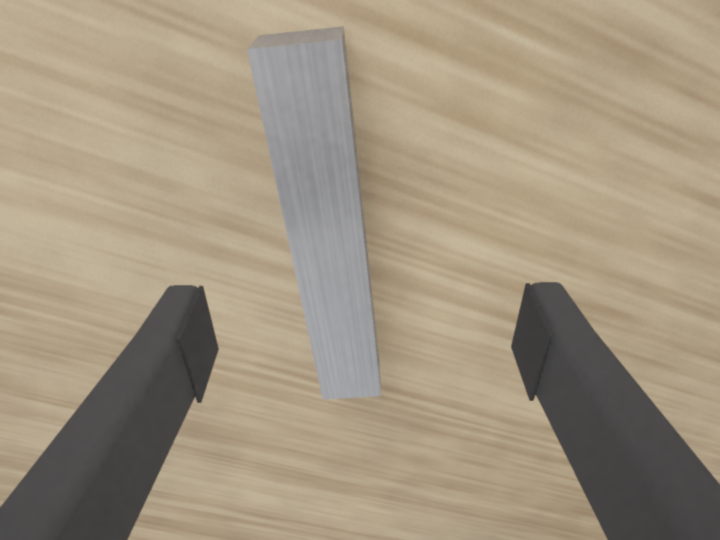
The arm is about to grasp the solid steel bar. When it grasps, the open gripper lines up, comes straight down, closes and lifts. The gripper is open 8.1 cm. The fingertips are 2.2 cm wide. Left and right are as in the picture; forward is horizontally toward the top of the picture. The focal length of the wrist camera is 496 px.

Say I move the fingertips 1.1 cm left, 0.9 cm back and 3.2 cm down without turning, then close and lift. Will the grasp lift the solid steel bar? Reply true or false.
false

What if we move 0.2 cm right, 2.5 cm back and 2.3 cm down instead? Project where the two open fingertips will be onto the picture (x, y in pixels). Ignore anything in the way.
[249, 329] and [493, 327]

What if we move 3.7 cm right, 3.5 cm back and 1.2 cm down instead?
[353, 375] and [603, 373]

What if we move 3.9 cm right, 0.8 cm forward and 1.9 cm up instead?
[357, 348] and [717, 345]

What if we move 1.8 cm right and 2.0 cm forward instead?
[271, 255] and [608, 252]

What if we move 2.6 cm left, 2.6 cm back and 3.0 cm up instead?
[96, 478] and [424, 477]

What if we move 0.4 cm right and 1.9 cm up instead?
[207, 372] and [554, 370]
